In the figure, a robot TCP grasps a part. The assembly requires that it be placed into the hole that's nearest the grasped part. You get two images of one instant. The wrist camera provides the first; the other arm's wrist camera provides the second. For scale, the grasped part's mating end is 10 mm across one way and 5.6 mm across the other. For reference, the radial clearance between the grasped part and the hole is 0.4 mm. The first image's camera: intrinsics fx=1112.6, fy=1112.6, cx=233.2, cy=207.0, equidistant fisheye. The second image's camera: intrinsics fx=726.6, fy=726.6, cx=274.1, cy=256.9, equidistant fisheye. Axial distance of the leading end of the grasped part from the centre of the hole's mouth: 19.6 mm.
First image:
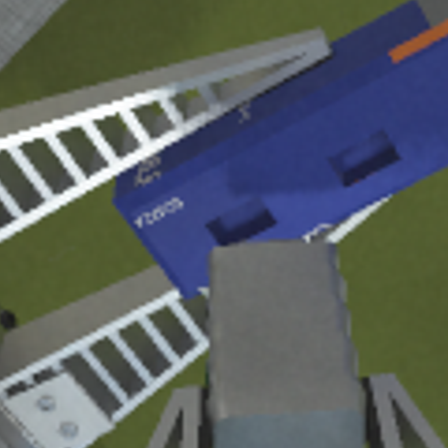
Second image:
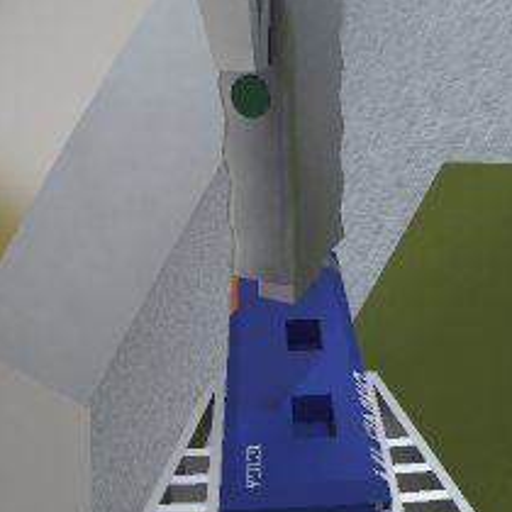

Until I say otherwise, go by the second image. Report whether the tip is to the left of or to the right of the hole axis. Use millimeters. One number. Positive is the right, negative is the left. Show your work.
Tip at (290, 286), hole at (313, 415)
Gap along the axis ≈ 19.6 mm
Pushed straight in, it lands at (293, 392)
Its miss has a component of 19.0 px to the left
Scale that way ≈ 6.3 px/mm
Offset = 19.0 / 6.3 = 3.0 mm
Answer: -3.0
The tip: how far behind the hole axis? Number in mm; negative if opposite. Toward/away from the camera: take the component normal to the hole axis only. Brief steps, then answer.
The second image: tip at (290, 286), hole at (313, 415)
The first image: tip at (271, 254), hole at (241, 224)
Let g be the gap along the axis, d the offset away from the second image's camera, and s the offset to the right in the second image
s ≈ -3.0 mm
In the second image it looks 19.2 mm out along the axis: 0.79 g + 0.62 d + 0.01 s = 19.2
In the first image it looks 4.5 mm across the axis (right is positive): 0.91 d + 0.42 s = 4.5
Solving: g = 19.4 mm, d = 6.3 mm
Answer: 6.3
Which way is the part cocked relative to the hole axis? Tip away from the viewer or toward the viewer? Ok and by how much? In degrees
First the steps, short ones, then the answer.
If it were straight, the part would be seen about 62° from end-on
It's seen about 62° from end-on
Its rear end leans 62 - 62 = 0°
Answer: 0 degrees
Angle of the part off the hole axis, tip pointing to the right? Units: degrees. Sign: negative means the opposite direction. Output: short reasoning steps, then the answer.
Tip at (290, 286)
30 mm back along its center line: (284, 87)
If it were straight, that would be at (284, 87)
The difference has a component of 0.0 px to the left
At about 7.5 px/mm, that's 0.0 / 7.5 = 0.0 mm
Its rear end leans asin(0.0 / 30) = 0° that way
Answer: 0
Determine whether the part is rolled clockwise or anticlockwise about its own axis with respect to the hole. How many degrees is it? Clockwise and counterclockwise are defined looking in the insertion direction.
27 degrees clockwise
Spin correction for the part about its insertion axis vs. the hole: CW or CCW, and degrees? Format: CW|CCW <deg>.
CCW 27
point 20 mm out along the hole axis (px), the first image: (244, 286)
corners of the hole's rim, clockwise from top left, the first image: (204, 224), (258, 195), (277, 223), (223, 251)
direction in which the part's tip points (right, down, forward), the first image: [-0.02, -0.48, 0.88]
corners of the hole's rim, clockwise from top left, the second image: (290, 396), (331, 394), (337, 436), (294, 439)
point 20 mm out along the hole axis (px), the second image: (312, 304)
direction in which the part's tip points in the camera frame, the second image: [0.04, 0.90, 0.43]
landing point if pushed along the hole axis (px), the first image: (265, 195)
